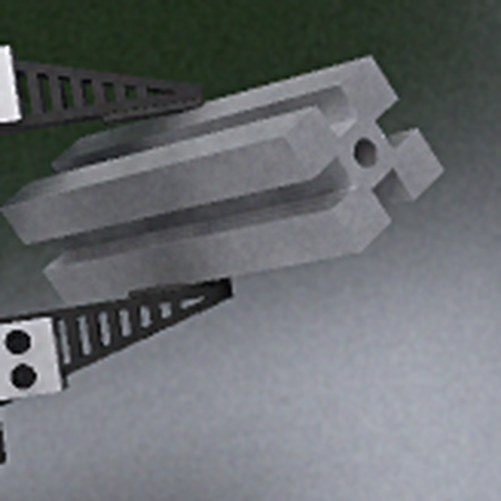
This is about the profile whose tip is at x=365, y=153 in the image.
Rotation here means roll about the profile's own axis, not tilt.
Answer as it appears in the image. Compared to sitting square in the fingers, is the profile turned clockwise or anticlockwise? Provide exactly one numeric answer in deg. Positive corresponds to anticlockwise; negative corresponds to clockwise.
29.9
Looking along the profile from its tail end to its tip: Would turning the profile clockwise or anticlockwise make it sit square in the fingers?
Anticlockwise
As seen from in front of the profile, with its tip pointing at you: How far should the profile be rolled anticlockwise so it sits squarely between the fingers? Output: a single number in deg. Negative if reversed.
-29.9
